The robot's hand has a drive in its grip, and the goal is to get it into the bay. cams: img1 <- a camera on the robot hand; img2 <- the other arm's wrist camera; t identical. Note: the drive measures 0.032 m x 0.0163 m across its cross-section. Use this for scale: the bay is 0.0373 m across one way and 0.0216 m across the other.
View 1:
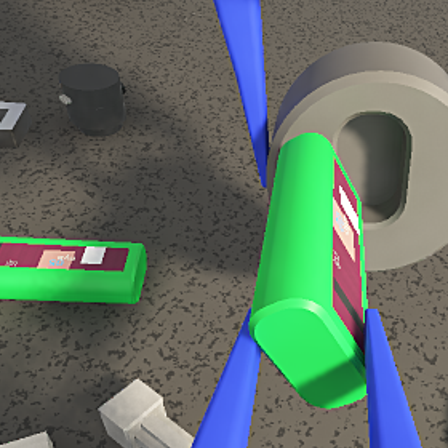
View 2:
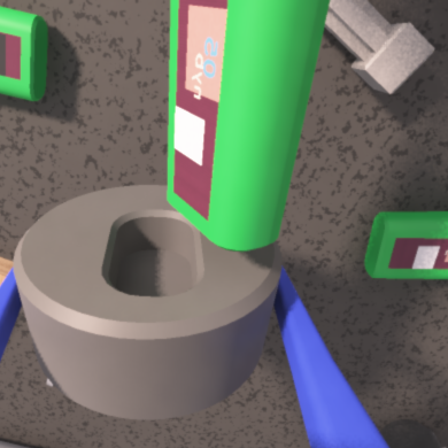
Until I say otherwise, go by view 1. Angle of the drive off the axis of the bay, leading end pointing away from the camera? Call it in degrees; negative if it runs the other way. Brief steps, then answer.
If it were straight, the drive would be seen about 28° from end-on
It's seen about 27° from end-on
Its back end leans 28 - 27 = 1° closer to the camera, so its leading end points farther from the camera
Answer: 1
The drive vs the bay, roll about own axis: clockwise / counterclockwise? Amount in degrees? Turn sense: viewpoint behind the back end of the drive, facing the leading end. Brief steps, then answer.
Across its leading end, its midline runs from (301, 191) to (341, 172)
Matched to the bay, that would run from (298, 181) to (344, 181)
So it's rolled about 27° counterclockwise
Answer: counterclockwise, 27°
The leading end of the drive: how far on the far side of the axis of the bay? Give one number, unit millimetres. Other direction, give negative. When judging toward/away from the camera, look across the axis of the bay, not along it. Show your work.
View 1: leading end at (321, 181), bay at (370, 175)
View 2: leading end at (218, 217), bay at (154, 246)
Let g be the gap along the axis, d the offset away from view 1's camera, and s the offset to the right in view 1
s ≈ -15.3 mm
In view 1 it looks 0.3 mm out along the axis: 0.45 g + 0.89 d + 0.08 s = 0.3
In view 2 it looks 6.8 mm out along the axis: 0.84 g + 0.54 d = 6.8
Solving: g = 10.4 mm, d = -3.5 mm
Answer: -3.5
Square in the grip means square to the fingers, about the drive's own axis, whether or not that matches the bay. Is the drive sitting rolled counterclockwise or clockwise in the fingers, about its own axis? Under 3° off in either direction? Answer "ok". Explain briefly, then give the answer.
Across its leading end, its midline runs from (301, 191) to (341, 172)
Square in the fingers, that would run from (298, 181) to (344, 181)
So it's rolled about 27° counterclockwise
Answer: counterclockwise
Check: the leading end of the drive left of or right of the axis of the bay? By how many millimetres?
left, 15.3 mm
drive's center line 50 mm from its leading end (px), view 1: (316, 283)
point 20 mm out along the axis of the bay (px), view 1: (373, 207)
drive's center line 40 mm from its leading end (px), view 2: (239, 17)
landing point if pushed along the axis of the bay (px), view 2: (214, 253)
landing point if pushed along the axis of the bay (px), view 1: (322, 166)
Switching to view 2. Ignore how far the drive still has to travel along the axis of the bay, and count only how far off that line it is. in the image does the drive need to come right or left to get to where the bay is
left
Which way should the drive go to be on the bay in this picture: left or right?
left
